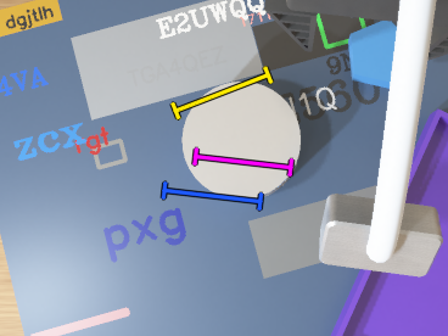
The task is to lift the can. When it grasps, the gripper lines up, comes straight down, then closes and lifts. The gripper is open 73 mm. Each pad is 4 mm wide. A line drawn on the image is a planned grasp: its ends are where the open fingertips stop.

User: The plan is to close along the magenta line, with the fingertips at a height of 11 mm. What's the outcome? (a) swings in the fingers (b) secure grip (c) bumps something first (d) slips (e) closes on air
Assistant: c
